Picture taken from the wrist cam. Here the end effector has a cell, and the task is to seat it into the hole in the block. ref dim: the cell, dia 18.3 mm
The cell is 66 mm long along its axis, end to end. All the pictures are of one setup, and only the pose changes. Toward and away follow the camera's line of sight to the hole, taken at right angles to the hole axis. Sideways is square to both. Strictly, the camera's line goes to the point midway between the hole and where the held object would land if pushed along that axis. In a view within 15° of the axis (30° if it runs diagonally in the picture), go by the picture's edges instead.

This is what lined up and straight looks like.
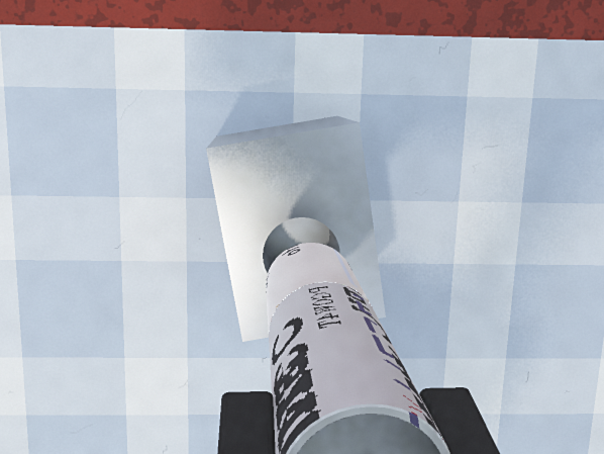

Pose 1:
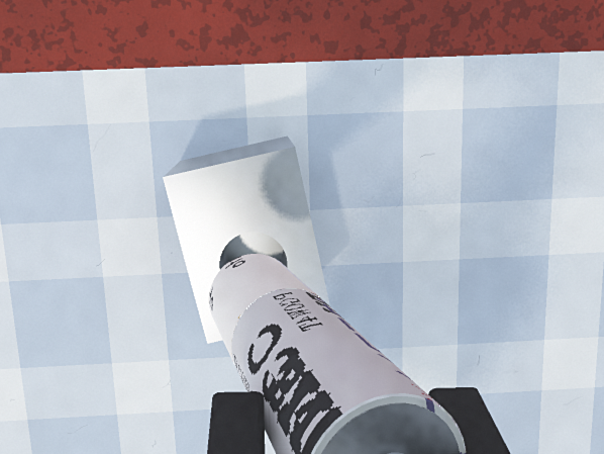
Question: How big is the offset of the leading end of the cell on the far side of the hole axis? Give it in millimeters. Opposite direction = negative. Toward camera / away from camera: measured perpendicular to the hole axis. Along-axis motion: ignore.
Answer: -6.2
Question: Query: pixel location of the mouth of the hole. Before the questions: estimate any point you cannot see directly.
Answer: x=253, y=265
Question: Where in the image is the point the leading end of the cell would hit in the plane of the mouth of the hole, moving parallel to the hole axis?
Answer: x=253, y=243

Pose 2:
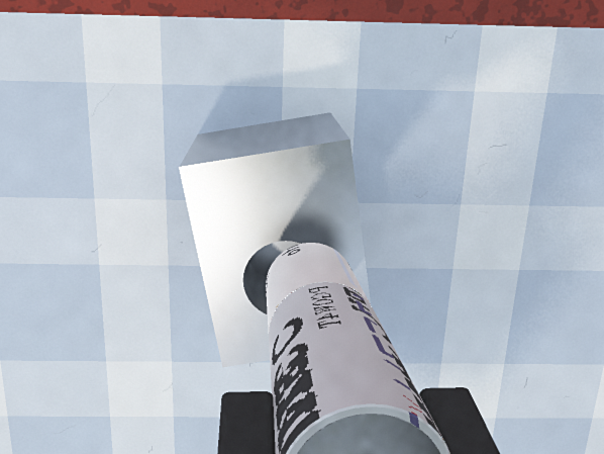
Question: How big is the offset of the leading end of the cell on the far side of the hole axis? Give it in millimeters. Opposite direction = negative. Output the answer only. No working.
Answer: -2.9
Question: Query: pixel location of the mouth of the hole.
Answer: x=285, y=280
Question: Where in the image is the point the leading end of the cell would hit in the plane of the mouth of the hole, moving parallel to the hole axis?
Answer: x=306, y=265

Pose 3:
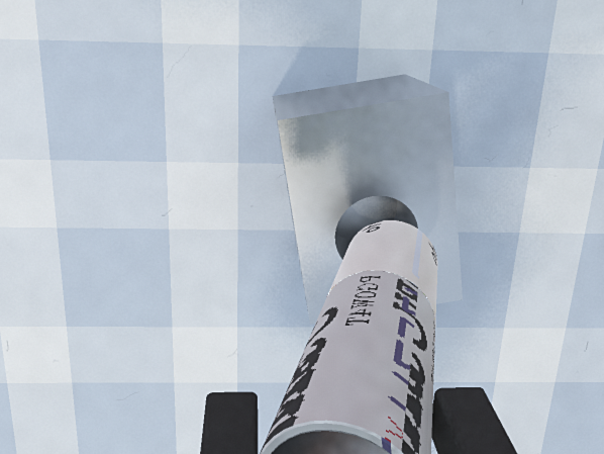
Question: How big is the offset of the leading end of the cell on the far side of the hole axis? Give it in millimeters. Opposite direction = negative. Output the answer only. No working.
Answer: 0.1
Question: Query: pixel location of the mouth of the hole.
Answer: x=376, y=235
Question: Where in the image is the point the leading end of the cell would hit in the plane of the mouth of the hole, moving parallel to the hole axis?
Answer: x=377, y=236

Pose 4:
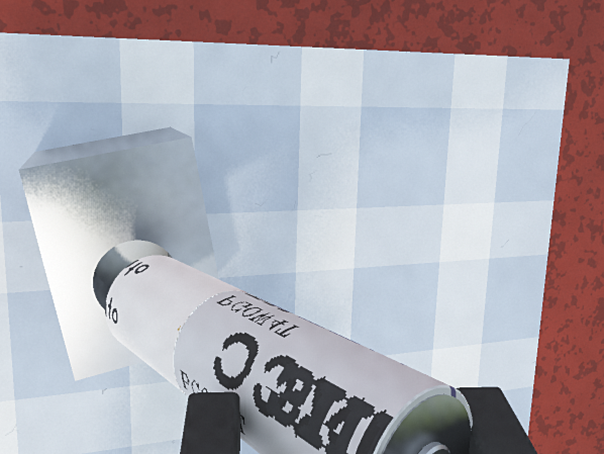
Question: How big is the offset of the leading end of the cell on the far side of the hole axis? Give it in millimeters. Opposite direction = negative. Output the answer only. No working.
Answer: -2.7
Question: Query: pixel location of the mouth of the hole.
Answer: x=136, y=281
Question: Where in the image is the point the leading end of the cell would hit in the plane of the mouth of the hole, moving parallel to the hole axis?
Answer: x=141, y=268

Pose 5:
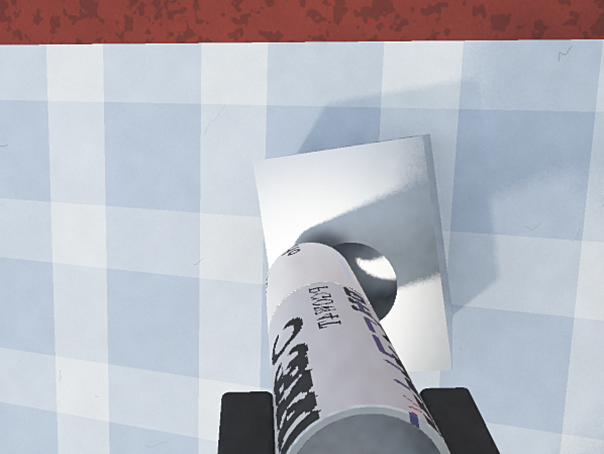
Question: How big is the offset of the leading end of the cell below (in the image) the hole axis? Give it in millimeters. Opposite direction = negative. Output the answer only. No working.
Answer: -1.4
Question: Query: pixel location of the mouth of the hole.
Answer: x=352, y=285
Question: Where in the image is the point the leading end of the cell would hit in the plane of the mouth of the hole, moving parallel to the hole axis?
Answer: x=316, y=277
